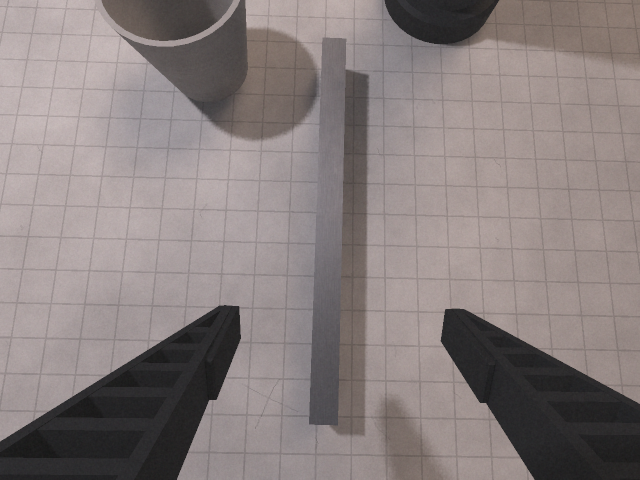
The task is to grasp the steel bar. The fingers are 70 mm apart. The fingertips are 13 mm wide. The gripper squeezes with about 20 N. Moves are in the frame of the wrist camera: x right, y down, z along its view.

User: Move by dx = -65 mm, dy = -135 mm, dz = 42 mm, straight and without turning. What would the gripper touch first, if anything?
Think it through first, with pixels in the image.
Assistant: Path of the gripper's tip: (341, 323) to (199, 16)
Height above the table: 117 mm to 96 mm
Nothing is in the way.
Answer: Nothing
